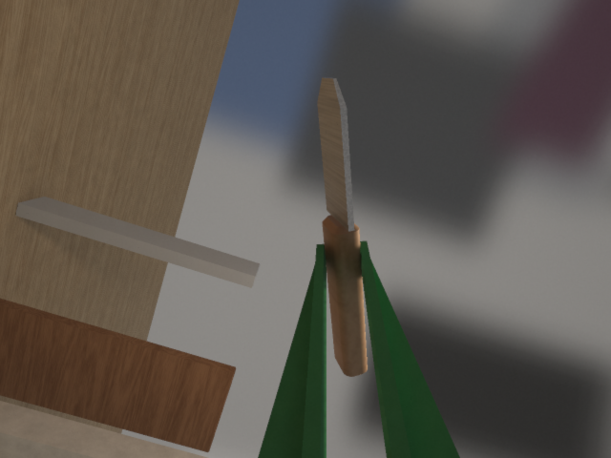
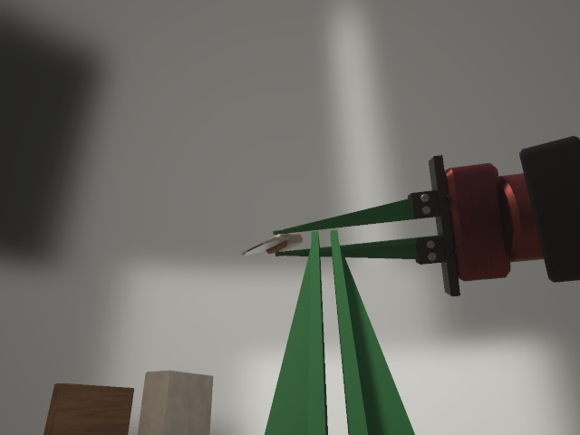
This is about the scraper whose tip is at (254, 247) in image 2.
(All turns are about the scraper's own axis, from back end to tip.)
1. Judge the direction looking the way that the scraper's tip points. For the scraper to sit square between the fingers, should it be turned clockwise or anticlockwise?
anticlockwise
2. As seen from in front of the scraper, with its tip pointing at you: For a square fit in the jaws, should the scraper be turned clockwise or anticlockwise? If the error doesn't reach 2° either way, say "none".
clockwise
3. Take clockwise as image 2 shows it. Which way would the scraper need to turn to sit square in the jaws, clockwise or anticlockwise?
clockwise
